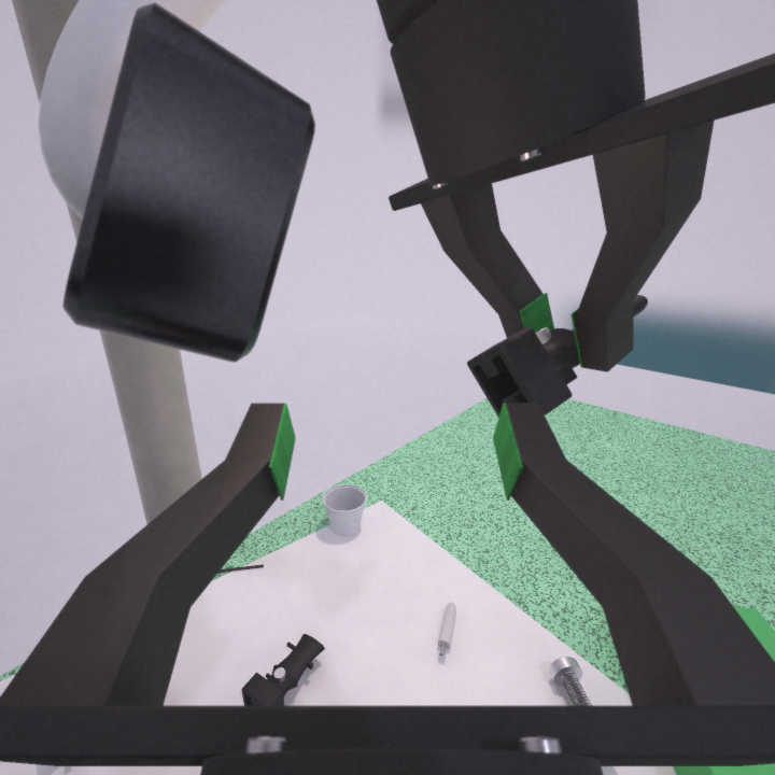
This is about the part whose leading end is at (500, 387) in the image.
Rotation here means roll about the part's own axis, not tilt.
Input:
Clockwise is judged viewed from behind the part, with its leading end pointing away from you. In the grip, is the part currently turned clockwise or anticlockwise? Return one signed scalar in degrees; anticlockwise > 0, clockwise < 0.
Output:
-28
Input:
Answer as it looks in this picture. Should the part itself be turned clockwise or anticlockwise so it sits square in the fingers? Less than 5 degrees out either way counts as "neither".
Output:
clockwise
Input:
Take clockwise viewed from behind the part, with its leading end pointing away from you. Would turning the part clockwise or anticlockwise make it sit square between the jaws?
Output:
anticlockwise
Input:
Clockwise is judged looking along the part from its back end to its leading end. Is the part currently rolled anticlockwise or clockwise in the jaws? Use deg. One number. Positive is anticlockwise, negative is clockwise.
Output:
-28
